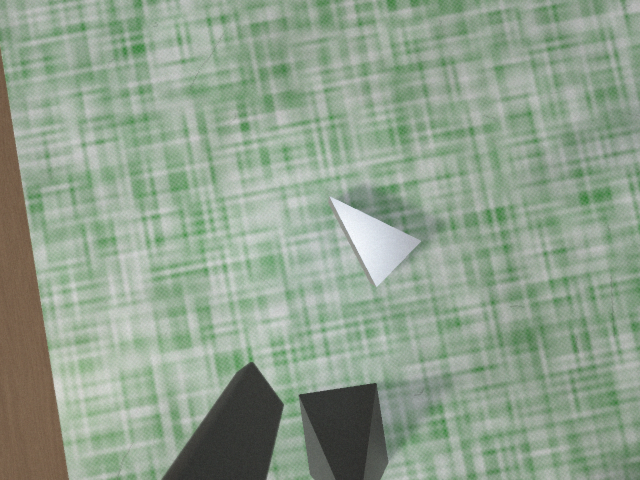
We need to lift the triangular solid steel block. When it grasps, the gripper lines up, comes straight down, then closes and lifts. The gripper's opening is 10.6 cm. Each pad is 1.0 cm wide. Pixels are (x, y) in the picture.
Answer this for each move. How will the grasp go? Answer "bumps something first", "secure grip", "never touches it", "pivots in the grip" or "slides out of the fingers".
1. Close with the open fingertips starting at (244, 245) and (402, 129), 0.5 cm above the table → never touches it
